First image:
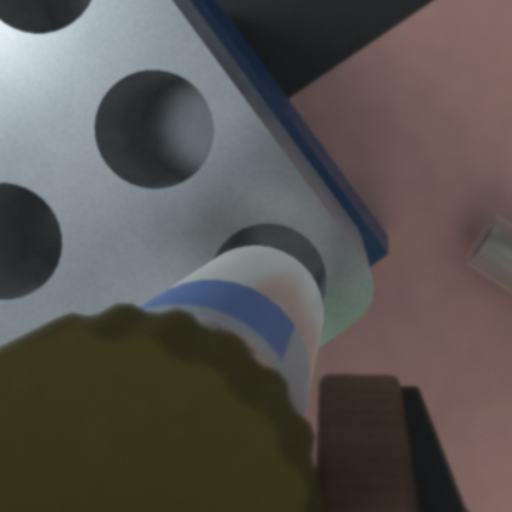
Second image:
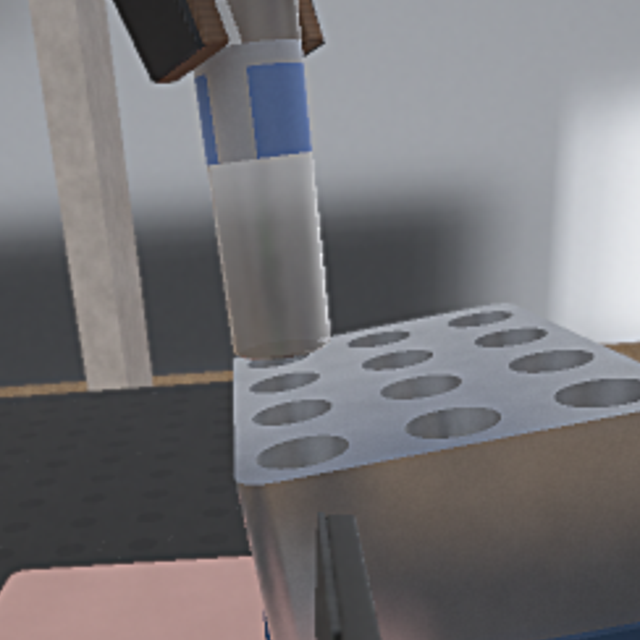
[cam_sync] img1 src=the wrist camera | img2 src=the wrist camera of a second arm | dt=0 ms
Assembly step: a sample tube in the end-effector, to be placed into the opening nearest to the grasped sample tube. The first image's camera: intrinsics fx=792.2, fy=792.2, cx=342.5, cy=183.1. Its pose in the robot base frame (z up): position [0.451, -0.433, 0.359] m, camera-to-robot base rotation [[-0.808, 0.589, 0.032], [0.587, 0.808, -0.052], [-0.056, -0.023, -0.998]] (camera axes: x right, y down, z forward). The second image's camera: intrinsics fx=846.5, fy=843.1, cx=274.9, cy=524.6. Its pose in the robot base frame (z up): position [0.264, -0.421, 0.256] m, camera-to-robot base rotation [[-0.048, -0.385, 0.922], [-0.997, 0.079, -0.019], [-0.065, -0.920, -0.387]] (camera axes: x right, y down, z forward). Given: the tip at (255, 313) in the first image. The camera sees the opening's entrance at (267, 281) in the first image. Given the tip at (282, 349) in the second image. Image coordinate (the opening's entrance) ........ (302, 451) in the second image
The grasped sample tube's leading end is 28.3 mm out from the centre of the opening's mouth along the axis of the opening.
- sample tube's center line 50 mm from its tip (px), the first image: (204, 388)
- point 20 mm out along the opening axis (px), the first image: (259, 301)
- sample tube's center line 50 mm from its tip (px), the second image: (256, 138)
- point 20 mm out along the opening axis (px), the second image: (288, 380)
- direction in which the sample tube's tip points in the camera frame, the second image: [0.12, 0.91, 0.40]
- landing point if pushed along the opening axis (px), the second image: (301, 451)
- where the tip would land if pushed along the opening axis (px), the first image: (267, 282)

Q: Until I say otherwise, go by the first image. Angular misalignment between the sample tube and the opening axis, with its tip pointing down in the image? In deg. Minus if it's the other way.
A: 3.3

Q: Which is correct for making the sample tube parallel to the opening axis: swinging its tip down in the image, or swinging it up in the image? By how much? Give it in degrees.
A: up, 3.3°

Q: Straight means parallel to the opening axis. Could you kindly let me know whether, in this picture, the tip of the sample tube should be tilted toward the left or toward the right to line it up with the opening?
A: The tip should be tilted toward the left.

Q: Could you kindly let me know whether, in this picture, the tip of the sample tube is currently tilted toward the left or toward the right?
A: The tip is tilted toward the right.

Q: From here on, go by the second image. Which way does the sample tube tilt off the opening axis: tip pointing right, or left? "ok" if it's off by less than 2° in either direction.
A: left

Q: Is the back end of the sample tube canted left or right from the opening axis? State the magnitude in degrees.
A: right, 3.7°
